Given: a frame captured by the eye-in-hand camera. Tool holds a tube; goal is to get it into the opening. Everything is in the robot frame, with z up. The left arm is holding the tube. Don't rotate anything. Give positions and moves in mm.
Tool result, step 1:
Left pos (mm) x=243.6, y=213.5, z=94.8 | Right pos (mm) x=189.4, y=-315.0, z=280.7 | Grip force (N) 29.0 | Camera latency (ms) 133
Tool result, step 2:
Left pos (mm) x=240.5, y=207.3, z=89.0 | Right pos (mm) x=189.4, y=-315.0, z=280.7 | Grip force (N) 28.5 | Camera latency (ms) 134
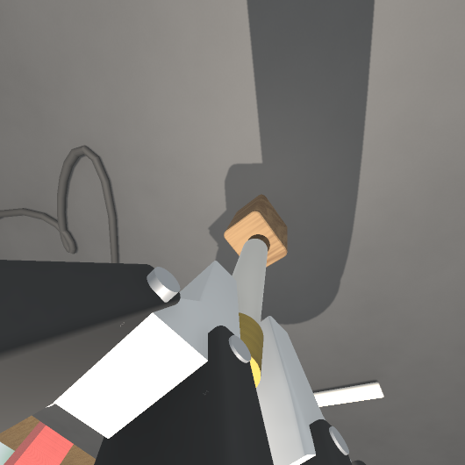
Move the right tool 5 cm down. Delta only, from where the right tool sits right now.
x=0.0, y=0.0, z=-50.0
